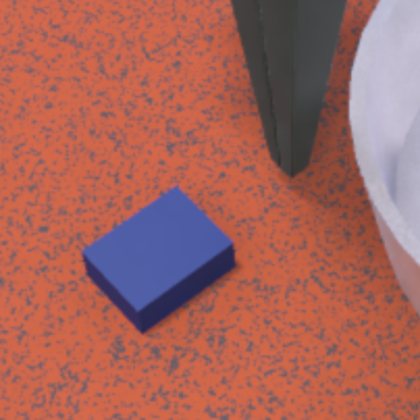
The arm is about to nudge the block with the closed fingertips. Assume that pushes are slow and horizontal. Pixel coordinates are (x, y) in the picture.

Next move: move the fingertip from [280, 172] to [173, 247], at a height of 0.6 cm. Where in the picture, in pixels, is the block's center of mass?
[159, 259]

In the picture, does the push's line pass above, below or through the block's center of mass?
Through it

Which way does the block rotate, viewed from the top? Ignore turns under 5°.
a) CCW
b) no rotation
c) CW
b
